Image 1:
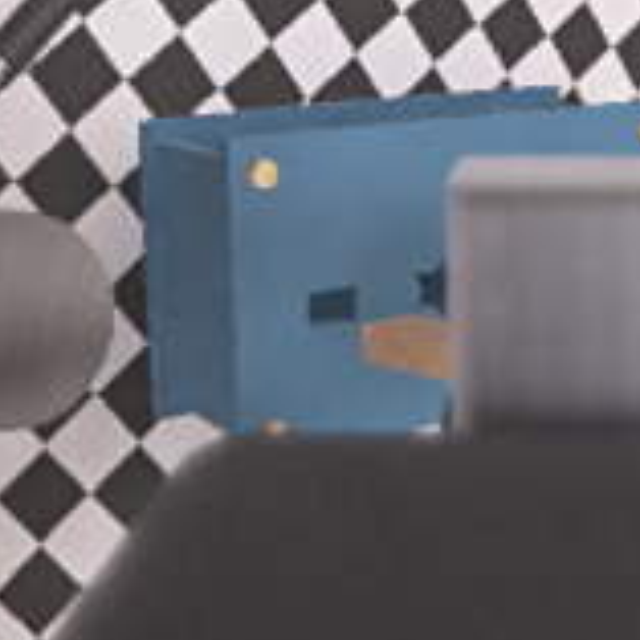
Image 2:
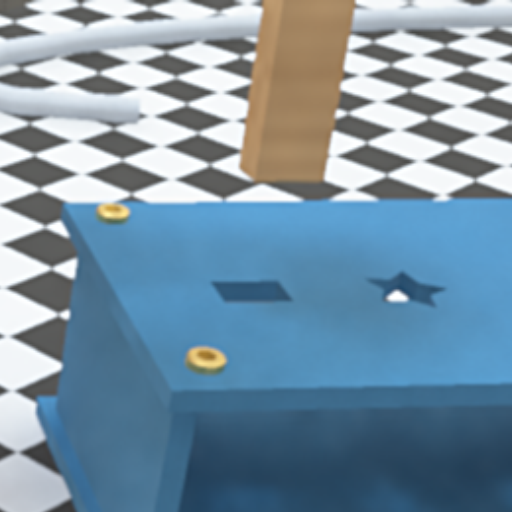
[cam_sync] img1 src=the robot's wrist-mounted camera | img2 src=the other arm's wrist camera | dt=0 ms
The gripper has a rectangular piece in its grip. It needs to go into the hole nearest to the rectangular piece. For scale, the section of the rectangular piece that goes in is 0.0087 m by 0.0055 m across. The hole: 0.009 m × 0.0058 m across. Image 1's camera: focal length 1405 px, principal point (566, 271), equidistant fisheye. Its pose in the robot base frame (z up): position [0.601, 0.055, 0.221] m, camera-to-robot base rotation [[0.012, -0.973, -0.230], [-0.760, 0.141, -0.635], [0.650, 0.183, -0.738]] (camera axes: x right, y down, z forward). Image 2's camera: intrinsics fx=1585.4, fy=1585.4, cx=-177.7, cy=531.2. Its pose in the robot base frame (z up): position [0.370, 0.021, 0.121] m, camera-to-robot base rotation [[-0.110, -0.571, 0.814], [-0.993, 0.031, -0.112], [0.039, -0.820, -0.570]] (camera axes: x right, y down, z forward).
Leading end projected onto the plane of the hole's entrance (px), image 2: (254, 296)
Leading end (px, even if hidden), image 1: (386, 337)
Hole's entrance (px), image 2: (251, 291)
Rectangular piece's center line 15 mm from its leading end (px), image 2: (301, 49)
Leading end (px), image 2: (280, 178)
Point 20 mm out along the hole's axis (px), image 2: (284, 138)
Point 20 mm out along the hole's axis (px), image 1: (402, 334)
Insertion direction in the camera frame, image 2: [-0.04, 0.82, 0.57]
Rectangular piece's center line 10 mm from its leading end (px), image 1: (423, 345)
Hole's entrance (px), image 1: (332, 307)
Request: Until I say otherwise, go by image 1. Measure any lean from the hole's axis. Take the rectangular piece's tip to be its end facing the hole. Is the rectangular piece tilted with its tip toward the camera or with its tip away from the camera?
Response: It's tilted 3° with its tip away from the camera.
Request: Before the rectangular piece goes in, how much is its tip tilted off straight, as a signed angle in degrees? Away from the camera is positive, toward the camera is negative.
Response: +3°
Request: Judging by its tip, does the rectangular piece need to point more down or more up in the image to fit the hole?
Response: up
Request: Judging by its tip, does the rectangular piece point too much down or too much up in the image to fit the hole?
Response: down
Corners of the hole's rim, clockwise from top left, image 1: (307, 293), (355, 285), (356, 320), (309, 329)
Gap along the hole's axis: 15.7 mm
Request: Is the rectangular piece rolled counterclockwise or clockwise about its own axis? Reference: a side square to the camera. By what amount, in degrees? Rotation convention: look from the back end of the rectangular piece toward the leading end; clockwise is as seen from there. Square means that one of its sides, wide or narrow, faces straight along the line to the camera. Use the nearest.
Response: Counterclockwise, 20 degrees
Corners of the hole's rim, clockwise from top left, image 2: (210, 281), (277, 280), (294, 301), (224, 302)
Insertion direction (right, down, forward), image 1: [-0.65, -0.18, 0.74]
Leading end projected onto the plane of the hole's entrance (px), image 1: (332, 316)
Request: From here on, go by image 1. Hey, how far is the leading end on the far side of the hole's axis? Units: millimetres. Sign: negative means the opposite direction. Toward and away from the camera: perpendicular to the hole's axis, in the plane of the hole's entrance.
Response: 0.6
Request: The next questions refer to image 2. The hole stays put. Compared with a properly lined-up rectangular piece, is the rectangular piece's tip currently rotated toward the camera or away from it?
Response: The tip is rotated 6° toward the camera.
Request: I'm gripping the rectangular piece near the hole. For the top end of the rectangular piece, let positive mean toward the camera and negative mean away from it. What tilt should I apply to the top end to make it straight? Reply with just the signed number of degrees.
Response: 6
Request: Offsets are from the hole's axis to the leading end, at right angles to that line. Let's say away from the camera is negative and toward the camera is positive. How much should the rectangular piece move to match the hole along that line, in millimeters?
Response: -1.3 mm
